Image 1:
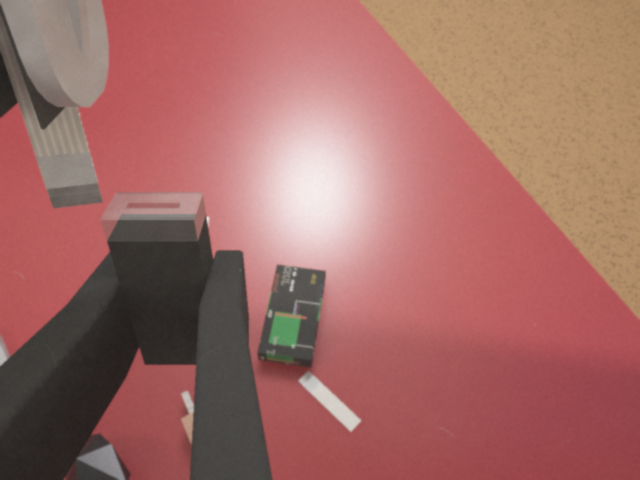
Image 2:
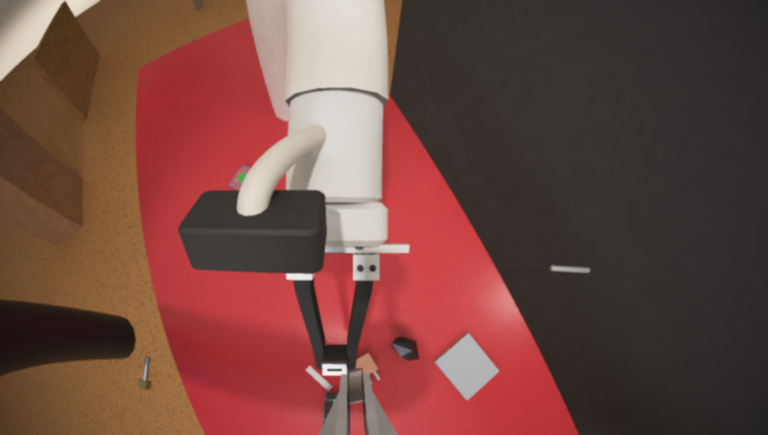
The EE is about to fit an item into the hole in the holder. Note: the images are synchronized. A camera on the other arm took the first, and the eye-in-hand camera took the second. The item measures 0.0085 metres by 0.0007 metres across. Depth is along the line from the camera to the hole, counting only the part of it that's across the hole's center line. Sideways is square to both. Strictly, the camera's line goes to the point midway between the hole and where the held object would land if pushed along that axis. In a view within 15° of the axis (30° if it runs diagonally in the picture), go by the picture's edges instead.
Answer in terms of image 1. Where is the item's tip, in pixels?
[78, 204]

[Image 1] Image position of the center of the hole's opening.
[153, 204]

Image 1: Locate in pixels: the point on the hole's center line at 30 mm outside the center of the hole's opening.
[114, 34]

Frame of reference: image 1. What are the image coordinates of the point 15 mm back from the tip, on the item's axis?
[54, 126]

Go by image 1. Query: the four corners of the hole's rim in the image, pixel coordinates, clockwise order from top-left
[128, 201], [180, 201], [178, 207], [125, 207]

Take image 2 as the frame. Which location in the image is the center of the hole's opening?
[334, 369]

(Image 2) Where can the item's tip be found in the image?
[354, 369]

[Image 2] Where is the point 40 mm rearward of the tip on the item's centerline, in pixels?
[355, 401]

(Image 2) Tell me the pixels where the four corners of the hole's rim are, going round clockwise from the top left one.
[327, 368], [341, 368], [341, 371], [327, 371]

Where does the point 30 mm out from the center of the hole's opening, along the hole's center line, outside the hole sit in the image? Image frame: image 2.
[332, 390]

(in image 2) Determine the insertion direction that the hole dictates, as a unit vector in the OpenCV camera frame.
[-0.11, 0.04, 0.99]

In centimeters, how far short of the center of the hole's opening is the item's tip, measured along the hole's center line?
0.0 cm

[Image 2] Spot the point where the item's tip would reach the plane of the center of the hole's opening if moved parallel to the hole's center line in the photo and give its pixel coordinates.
[354, 369]

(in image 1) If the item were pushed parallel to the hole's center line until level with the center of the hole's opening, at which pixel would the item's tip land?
[78, 205]

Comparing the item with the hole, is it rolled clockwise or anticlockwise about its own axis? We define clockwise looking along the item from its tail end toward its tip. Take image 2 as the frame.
anticlockwise

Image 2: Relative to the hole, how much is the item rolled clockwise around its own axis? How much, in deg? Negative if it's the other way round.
-15

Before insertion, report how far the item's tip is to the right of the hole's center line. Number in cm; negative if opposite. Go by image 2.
1.3

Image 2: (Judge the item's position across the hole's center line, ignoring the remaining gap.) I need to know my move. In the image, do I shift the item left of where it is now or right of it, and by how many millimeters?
Left of it, 13 mm

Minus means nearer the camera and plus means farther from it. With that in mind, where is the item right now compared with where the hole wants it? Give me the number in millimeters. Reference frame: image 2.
-1 mm

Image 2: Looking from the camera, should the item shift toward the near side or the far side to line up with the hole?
Far side

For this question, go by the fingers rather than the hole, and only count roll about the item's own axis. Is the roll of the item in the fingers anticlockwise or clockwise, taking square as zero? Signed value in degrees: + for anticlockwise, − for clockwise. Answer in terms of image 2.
15

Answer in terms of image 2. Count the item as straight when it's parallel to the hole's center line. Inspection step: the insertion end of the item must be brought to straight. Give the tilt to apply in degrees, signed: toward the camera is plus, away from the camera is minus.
-3°
